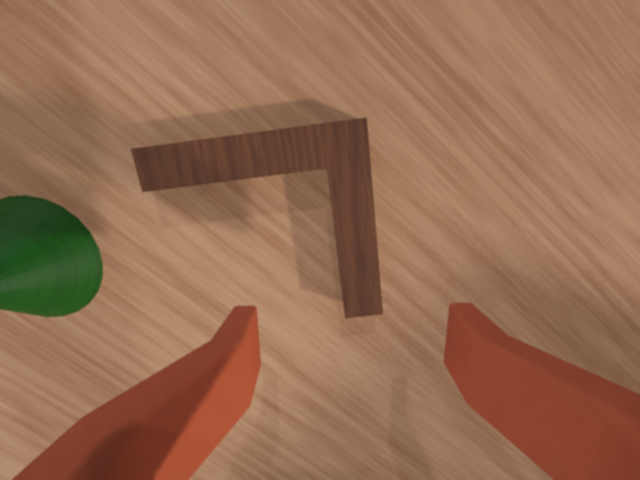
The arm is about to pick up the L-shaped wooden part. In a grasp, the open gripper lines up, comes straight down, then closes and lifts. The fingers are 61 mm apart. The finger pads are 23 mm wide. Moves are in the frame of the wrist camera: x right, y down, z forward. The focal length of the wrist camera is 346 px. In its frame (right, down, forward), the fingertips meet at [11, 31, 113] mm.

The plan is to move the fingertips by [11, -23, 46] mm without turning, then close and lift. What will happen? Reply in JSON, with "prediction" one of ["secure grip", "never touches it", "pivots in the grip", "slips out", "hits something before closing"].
{"prediction": "secure grip"}

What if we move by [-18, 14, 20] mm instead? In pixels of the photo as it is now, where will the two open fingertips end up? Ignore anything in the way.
[220, 359] and [379, 356]

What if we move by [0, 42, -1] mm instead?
[258, 468] and [447, 465]
